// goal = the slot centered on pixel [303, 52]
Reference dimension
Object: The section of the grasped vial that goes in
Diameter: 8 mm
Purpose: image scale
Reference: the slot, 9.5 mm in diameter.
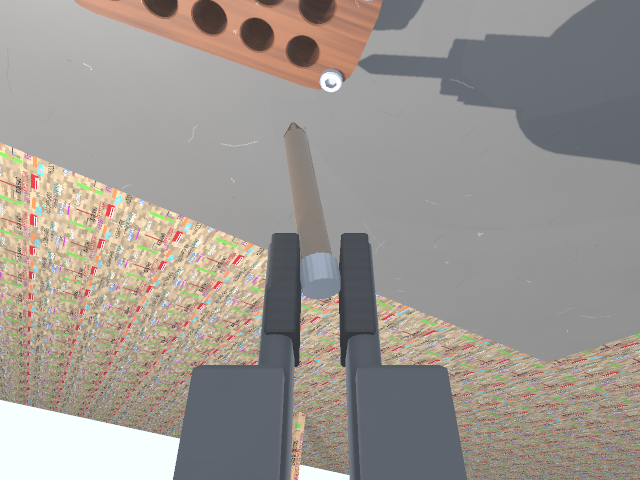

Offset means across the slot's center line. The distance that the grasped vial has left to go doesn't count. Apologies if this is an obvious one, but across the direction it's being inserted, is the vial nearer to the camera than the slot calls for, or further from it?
further

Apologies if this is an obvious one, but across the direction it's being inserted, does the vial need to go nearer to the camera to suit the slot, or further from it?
nearer

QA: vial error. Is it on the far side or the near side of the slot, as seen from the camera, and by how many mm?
Far side, 24.9 mm

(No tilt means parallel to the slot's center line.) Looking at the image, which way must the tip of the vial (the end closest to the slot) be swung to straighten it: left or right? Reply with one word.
right

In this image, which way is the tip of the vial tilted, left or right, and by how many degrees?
Left, 14 degrees
